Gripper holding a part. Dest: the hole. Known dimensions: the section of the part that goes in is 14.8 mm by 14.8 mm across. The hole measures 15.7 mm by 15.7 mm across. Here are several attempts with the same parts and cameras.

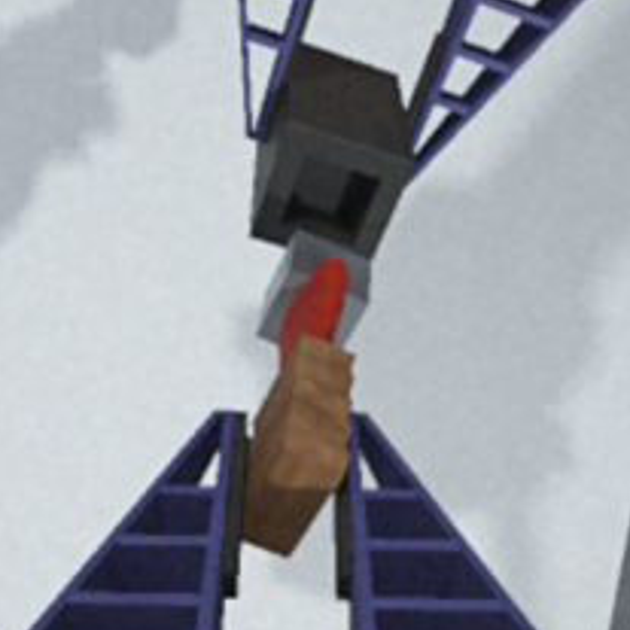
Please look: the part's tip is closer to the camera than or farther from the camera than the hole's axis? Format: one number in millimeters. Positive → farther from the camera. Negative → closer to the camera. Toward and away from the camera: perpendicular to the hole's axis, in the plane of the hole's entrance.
4.4
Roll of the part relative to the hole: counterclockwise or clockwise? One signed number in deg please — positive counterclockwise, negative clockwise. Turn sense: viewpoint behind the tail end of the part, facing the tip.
-5
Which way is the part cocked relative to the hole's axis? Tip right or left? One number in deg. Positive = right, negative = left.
4
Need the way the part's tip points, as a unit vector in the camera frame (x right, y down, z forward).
[0.08, -0.62, 0.78]

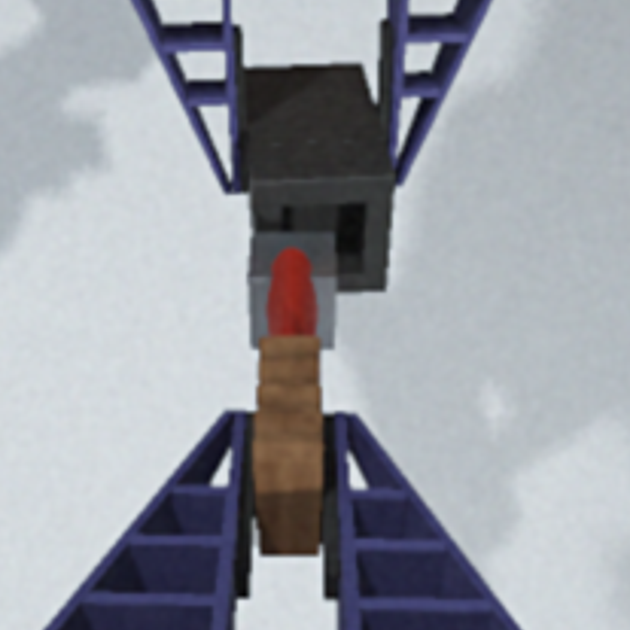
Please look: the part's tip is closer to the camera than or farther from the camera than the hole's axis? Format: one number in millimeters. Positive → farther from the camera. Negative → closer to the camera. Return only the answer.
0.1
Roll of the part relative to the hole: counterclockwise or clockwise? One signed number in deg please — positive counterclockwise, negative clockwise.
0
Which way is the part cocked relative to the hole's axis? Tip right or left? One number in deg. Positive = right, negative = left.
5
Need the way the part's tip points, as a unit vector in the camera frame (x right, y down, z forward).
[0.01, -0.65, 0.76]

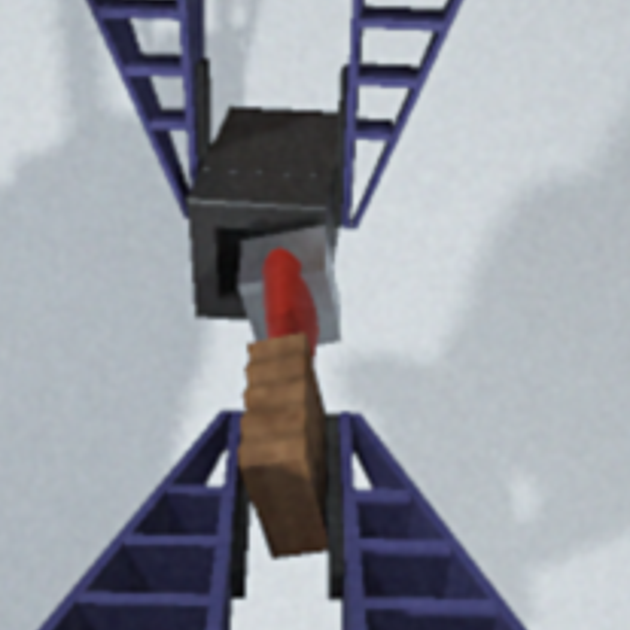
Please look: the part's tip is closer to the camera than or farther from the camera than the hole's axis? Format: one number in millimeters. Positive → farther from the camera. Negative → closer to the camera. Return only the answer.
-5.6
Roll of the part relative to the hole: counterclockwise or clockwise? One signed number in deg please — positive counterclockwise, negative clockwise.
12
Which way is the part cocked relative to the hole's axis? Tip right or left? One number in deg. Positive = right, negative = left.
-6
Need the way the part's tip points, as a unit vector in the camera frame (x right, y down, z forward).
[0.01, -0.65, 0.76]

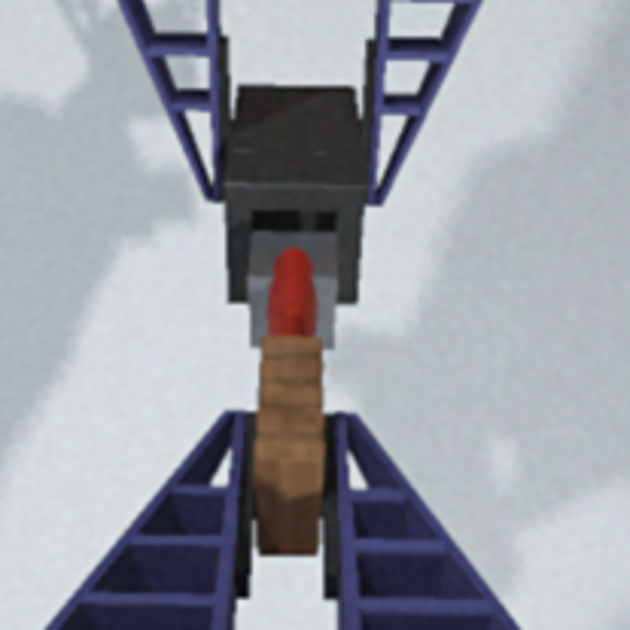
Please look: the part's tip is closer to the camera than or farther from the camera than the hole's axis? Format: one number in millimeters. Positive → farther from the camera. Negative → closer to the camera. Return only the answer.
0.0
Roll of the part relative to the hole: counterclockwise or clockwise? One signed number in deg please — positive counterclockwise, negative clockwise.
0
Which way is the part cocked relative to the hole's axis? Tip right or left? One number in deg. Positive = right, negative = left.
0
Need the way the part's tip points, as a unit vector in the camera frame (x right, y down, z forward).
[0.01, -0.65, 0.76]

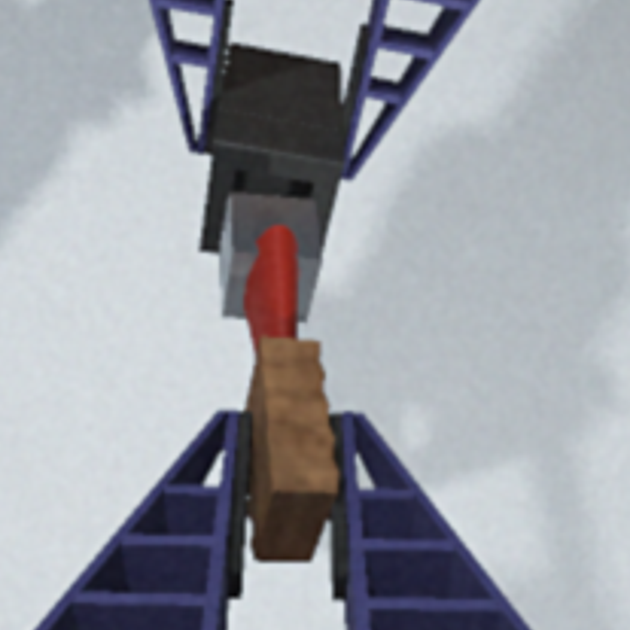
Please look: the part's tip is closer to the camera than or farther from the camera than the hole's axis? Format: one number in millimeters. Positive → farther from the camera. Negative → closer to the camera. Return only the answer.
-10.9
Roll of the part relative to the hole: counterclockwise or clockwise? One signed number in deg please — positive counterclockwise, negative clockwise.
1
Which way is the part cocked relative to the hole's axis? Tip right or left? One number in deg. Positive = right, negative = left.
-6
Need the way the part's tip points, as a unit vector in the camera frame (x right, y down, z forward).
[-0.08, -0.79, 0.61]

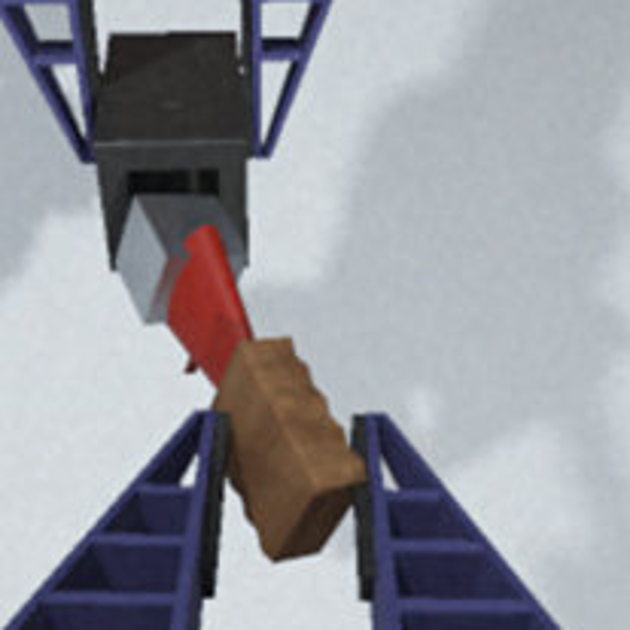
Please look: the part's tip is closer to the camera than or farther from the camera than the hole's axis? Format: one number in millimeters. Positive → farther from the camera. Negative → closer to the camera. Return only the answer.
-0.1
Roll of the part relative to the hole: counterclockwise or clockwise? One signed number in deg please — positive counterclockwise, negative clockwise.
-18
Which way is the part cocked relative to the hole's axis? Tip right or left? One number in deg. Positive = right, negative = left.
-21
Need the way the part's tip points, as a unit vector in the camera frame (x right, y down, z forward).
[-0.41, -0.76, 0.50]

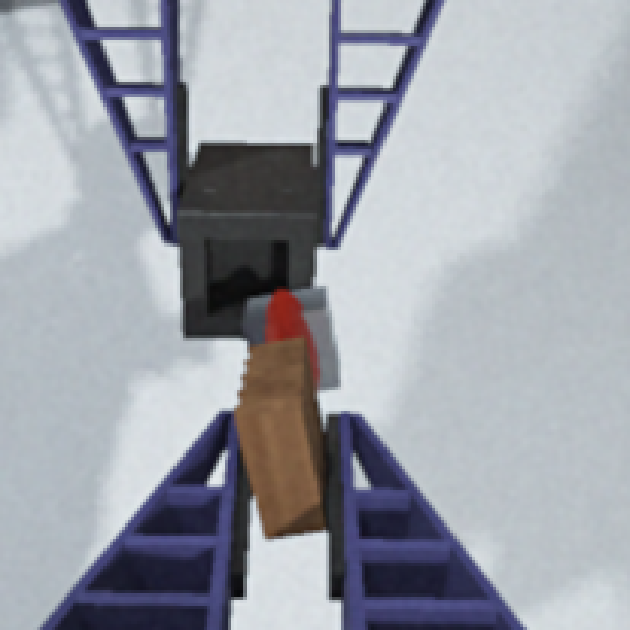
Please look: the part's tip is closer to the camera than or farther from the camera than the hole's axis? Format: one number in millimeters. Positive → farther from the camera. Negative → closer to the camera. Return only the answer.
7.7
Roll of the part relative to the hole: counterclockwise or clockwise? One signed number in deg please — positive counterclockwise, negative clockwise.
12
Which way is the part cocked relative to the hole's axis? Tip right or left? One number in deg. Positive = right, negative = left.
2
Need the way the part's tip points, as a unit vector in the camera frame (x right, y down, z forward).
[0.03, -0.41, 0.91]
